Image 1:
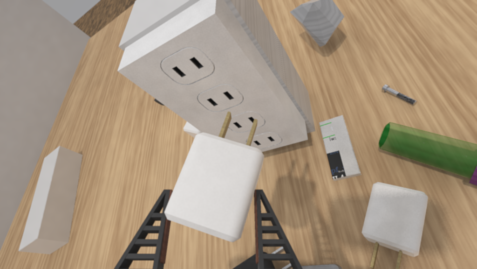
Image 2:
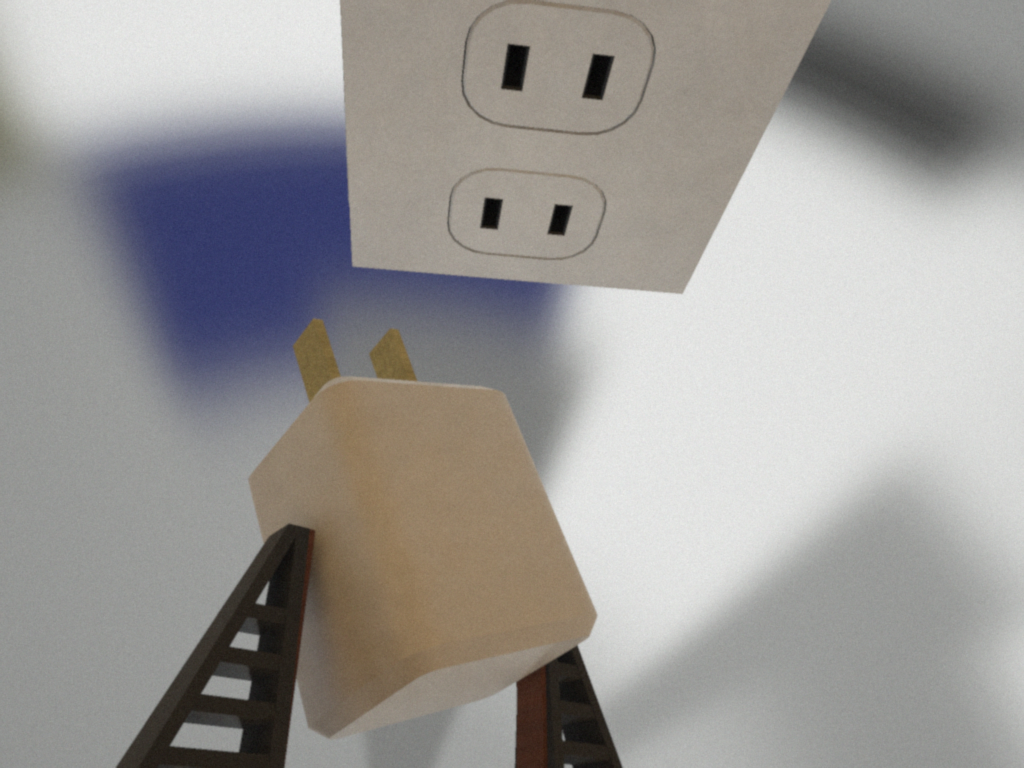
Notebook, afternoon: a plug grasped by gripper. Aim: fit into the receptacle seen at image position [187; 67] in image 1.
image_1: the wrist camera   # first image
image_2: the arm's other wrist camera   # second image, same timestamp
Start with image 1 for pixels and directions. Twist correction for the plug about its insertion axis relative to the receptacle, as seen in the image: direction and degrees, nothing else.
counterclockwise 31°
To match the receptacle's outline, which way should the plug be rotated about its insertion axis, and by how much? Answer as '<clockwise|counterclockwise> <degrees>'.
counterclockwise 31
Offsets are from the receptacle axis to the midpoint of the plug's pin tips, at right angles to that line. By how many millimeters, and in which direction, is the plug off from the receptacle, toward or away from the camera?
9 mm toward the camera
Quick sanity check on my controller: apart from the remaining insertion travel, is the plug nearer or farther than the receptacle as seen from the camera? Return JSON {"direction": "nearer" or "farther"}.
{"direction": "nearer"}
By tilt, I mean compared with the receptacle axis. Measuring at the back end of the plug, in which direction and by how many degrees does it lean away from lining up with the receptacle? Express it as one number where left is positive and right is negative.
+16°
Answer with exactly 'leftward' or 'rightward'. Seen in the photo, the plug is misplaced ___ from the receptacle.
rightward
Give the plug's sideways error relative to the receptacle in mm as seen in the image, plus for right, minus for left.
+29 mm
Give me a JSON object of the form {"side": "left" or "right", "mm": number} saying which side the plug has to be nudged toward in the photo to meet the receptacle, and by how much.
{"side": "left", "mm": 29}
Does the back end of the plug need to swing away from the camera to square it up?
No
